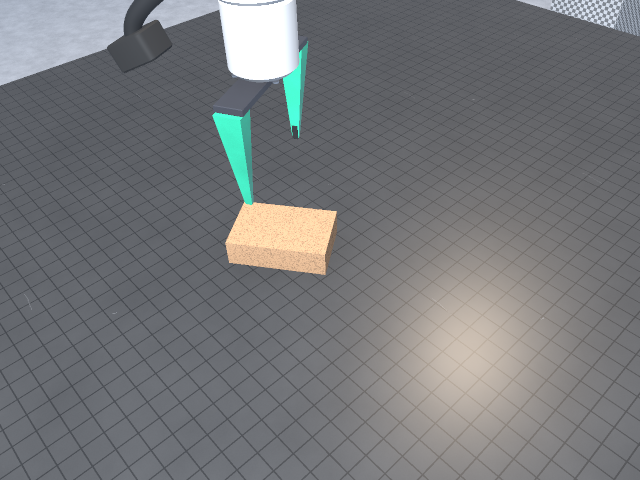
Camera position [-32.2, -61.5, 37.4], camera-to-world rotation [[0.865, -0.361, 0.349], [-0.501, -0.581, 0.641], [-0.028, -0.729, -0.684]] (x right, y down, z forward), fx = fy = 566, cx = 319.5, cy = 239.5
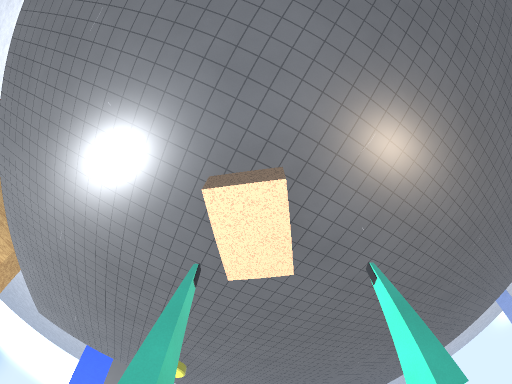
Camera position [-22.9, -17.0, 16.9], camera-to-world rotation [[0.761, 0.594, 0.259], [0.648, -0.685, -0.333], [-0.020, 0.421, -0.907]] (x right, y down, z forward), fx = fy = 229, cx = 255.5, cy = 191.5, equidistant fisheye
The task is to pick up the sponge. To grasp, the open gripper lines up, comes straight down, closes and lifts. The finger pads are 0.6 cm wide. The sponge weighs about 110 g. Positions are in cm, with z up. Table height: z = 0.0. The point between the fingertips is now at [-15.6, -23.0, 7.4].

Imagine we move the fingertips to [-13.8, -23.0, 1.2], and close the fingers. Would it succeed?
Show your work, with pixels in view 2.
Open fingertips: [234, 226] and [351, 226]
Their height above the table: 1.2 cm
Way in: a finger hits the sponge at [232, 232].
Answer: No

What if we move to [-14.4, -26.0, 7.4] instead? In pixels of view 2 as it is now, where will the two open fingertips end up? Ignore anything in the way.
[193, 297] and [341, 298]

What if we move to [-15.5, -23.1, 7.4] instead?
[201, 267] and [367, 266]

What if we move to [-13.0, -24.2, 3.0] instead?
[231, 253] and [352, 252]
